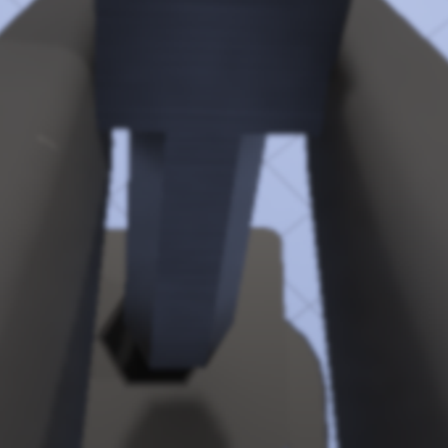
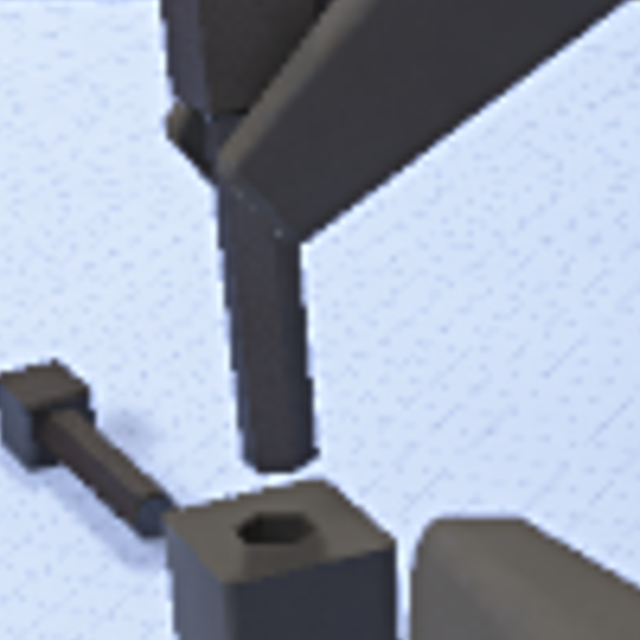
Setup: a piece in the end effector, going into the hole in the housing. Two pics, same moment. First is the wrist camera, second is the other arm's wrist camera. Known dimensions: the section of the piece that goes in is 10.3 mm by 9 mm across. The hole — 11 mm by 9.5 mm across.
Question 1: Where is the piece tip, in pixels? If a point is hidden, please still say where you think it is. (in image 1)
[178, 325]
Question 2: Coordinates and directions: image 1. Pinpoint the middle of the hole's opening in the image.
[156, 336]
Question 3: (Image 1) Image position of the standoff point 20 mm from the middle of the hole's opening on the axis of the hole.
[150, 248]
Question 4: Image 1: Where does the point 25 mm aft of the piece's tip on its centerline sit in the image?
[191, 203]
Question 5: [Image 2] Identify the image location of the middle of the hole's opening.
[276, 527]
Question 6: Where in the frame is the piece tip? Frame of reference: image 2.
[280, 464]
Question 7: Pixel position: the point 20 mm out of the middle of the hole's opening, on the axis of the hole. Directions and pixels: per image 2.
[265, 387]
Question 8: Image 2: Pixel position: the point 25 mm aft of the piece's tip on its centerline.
[262, 281]
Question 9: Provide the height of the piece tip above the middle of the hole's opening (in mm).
7.8
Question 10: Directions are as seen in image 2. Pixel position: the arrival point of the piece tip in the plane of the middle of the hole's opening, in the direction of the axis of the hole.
[284, 517]
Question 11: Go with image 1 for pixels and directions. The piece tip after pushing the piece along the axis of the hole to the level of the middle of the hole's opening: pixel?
[179, 356]
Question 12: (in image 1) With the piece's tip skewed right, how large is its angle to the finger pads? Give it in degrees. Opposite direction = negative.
-3
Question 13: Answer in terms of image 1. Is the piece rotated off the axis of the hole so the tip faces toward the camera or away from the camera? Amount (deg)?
0°
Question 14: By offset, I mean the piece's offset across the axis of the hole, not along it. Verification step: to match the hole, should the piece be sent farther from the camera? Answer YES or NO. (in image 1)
YES
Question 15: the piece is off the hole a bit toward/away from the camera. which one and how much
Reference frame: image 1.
toward, 2.3 mm
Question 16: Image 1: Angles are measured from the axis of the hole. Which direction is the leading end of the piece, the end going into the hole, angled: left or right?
left
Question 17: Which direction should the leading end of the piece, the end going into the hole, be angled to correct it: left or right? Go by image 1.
right
